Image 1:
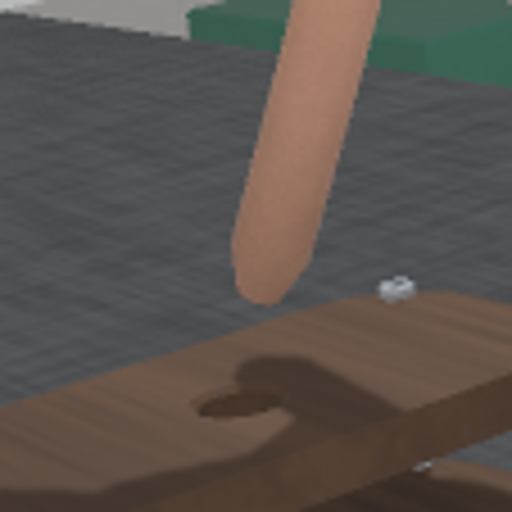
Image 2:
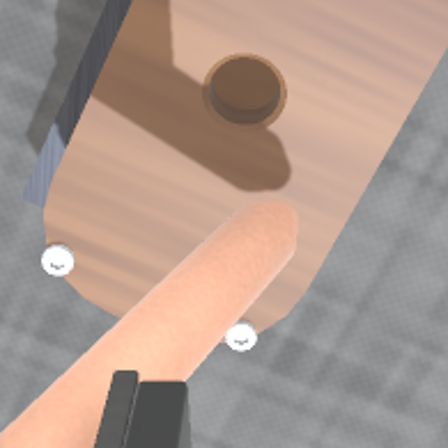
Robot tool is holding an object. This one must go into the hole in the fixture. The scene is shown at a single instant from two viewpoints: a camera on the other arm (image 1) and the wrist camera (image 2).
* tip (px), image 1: (259, 293)
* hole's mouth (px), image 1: (239, 400)
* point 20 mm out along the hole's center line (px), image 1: (217, 231)
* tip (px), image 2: (279, 216)
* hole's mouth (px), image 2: (244, 93)
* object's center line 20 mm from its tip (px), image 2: (212, 287)
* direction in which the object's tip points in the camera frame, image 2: [0.40, -0.35, 0.85]
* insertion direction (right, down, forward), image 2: [0.00, -0.37, 0.93]
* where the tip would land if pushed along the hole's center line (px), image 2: (280, 192)
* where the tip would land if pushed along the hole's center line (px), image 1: (266, 354)

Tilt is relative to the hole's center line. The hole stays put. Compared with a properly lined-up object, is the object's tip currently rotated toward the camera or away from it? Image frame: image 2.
The tip is rotated 2° toward the camera.

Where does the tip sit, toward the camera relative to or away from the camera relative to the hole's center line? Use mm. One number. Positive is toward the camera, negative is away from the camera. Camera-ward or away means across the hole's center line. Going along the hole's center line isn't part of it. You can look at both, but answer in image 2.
-14.8

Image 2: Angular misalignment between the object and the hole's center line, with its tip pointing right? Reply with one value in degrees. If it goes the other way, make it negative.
23

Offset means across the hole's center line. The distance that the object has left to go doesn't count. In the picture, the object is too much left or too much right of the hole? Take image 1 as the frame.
Too much right

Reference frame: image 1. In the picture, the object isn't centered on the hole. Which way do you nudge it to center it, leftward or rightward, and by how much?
Leftward, 3.8 mm
